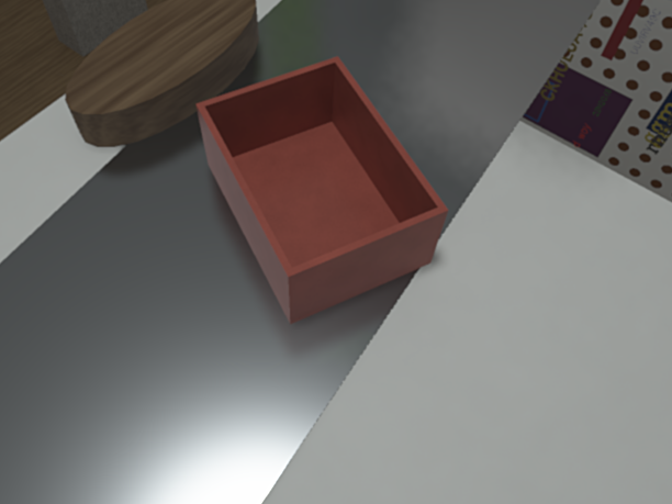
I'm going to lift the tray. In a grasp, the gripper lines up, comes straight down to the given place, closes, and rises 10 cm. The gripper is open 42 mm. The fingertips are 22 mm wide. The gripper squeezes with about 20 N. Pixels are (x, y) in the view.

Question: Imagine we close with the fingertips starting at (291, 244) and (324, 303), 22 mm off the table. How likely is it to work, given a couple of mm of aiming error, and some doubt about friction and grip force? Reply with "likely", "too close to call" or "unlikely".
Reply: likely
